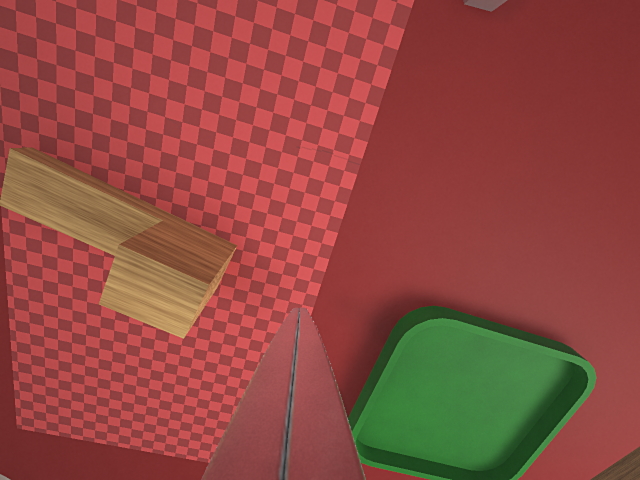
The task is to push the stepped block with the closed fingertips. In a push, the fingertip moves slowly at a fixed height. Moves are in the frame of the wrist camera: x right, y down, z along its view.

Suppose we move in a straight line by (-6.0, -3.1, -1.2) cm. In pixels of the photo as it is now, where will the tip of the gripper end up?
(183, 257)

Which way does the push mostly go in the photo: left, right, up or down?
left

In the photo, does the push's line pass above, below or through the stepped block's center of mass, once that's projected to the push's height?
Above it

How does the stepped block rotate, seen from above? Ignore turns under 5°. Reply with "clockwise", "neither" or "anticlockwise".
anticlockwise

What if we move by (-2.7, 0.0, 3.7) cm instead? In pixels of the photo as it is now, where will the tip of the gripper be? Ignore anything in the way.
(264, 297)

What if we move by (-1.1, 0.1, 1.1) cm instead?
(282, 309)
